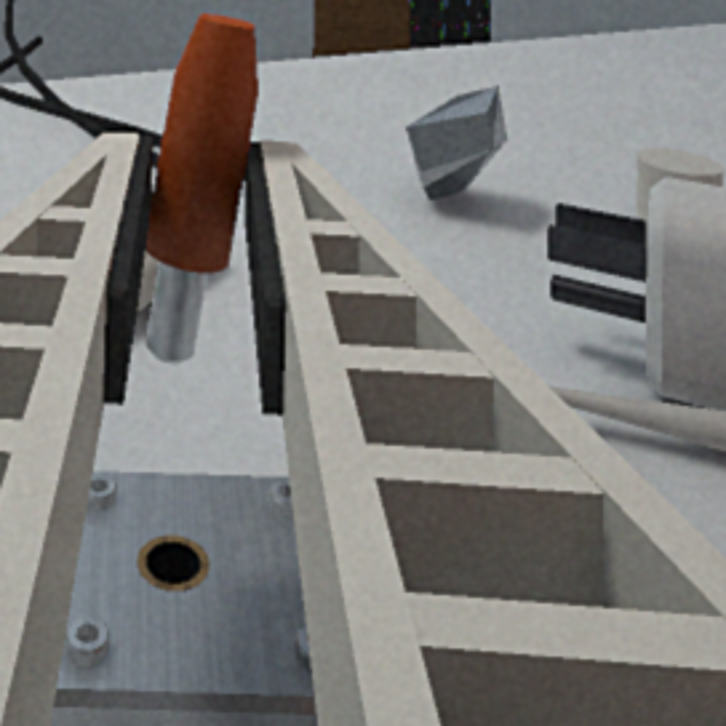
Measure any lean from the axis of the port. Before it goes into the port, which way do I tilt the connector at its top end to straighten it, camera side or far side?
Camera side

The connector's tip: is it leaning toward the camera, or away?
toward

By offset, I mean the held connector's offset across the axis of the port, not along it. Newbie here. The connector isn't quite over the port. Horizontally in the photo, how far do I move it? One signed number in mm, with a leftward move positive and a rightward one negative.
-1.1 mm

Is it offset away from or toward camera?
Toward

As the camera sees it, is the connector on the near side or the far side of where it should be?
the near side

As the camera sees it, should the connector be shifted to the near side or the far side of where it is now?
the far side

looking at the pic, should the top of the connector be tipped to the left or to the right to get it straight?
left

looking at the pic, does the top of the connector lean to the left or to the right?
right

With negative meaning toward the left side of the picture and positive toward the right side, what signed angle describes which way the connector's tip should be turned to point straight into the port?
+9°
